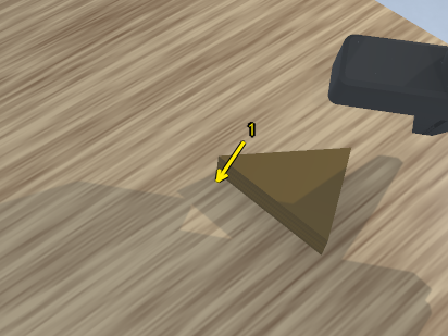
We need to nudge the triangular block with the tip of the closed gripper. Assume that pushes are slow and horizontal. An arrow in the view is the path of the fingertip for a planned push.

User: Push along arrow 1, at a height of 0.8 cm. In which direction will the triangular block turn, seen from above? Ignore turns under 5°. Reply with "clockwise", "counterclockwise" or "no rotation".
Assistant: counterclockwise
